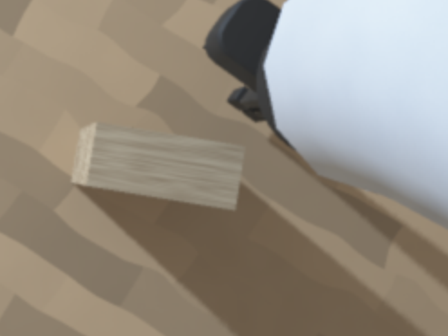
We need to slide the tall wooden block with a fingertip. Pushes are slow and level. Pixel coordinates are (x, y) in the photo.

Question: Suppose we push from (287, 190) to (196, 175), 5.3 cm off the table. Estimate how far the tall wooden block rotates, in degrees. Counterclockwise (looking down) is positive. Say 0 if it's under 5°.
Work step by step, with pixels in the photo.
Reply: In the photo, it goes mostly left.
The center of mass is at (150, 166).
The push's line passes through the center of mass.
Pushing left, through the center of mass, slides it with almost no turn.
Answer: 0
